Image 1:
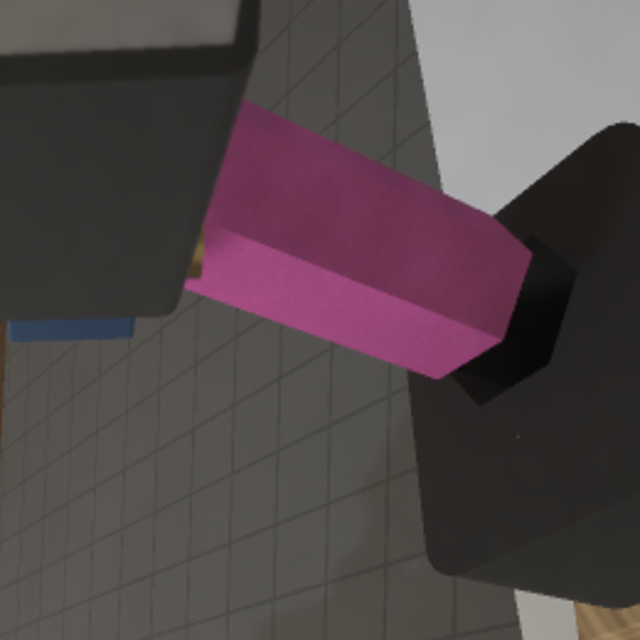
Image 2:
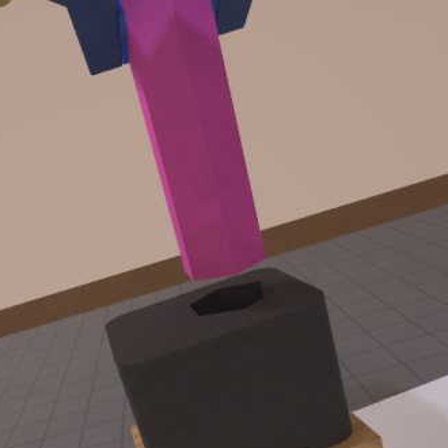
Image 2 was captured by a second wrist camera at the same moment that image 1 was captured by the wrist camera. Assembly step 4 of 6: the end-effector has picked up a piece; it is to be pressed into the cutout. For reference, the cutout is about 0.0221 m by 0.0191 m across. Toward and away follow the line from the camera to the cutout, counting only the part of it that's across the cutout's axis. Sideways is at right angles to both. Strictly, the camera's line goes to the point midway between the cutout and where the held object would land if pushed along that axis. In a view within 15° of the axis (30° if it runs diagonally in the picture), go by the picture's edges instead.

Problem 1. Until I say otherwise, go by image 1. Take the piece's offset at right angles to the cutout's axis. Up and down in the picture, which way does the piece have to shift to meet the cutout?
Down
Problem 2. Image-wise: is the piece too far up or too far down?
Too far up
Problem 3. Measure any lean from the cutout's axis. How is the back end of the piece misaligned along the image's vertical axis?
Tilted up
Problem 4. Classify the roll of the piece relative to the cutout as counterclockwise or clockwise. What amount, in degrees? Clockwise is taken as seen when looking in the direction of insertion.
Clockwise, 2 deg
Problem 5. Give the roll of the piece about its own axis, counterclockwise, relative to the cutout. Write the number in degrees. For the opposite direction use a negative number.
-2
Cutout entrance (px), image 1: (505, 322)
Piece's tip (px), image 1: (464, 299)
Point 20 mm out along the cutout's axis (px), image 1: (393, 283)
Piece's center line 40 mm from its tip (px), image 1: (218, 197)
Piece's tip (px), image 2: (224, 265)
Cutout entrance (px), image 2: (230, 297)
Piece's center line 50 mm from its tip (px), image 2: (170, 42)
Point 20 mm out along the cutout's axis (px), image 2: (209, 219)
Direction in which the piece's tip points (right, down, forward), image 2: [0.28, 0.90, 0.33]
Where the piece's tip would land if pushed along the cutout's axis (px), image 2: (233, 298)
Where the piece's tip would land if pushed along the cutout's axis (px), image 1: (511, 315)
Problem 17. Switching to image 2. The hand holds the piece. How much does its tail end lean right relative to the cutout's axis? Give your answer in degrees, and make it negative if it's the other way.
+1
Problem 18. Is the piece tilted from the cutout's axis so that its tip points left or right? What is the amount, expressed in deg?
Left, 1 deg
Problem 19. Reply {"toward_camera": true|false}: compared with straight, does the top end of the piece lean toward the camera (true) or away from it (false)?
{"toward_camera": true}
